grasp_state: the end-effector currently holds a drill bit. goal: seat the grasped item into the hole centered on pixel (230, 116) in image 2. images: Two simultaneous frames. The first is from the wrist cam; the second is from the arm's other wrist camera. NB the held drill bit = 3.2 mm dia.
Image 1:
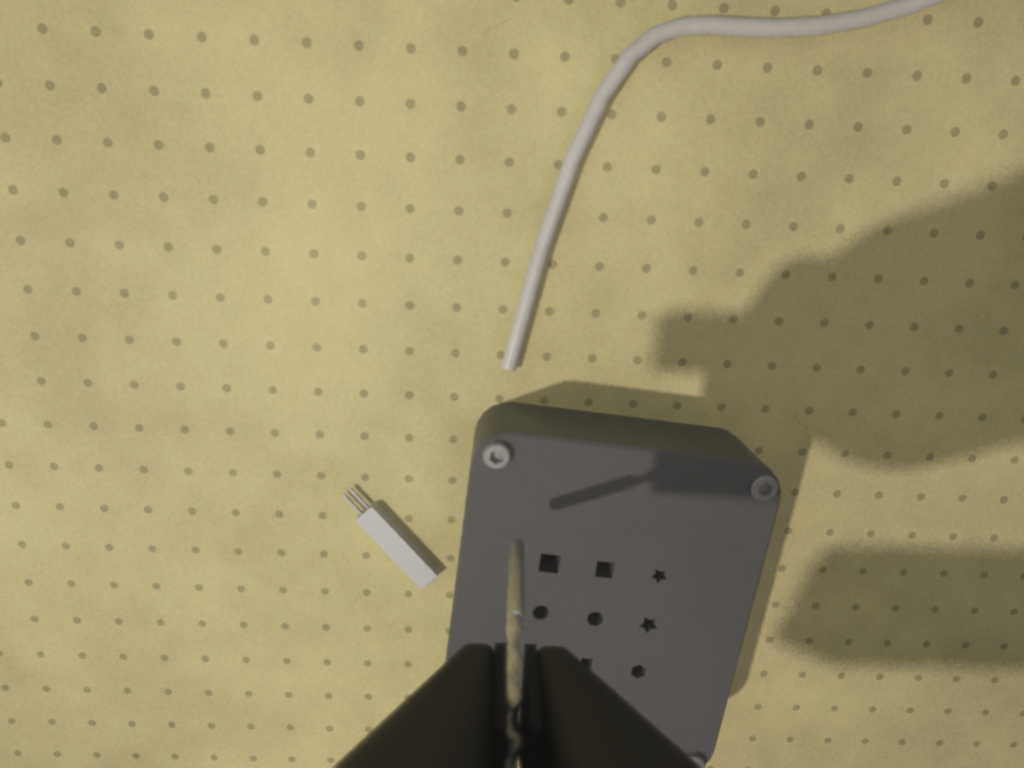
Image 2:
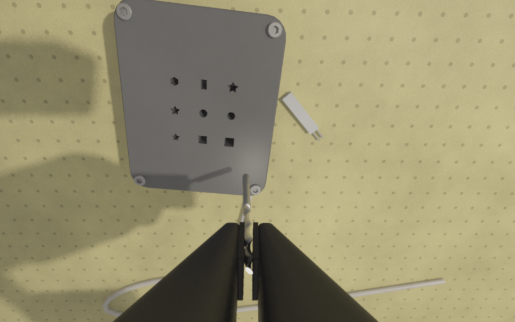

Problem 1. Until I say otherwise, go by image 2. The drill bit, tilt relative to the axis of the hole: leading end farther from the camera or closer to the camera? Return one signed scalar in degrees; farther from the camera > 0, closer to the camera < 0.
1

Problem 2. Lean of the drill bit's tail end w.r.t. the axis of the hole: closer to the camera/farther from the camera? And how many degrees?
1 deg closer

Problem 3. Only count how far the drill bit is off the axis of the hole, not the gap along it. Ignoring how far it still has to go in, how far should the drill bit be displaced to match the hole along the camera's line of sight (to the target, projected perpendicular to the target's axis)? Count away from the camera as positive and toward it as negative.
-25 mm

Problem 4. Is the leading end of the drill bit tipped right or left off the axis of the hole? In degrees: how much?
2 deg left

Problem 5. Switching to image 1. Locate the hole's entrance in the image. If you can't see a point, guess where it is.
(541,613)

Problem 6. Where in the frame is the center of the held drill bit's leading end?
(517,544)

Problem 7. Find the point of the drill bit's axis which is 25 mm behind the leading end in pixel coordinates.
(515,617)

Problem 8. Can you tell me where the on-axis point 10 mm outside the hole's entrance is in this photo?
(543,639)

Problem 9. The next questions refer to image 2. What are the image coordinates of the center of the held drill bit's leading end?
(245,176)

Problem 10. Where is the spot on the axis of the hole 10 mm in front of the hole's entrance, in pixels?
(229,122)

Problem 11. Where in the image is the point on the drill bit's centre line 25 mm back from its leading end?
(246,206)

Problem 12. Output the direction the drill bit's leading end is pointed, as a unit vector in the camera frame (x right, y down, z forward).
[-0.06, -0.42, 0.91]

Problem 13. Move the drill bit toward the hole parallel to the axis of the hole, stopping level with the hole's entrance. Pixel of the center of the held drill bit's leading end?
(246,163)

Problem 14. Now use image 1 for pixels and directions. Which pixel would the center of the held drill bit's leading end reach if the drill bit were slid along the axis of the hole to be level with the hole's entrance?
(515,515)

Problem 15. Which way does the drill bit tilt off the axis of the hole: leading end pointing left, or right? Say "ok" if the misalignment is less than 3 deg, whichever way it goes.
ok
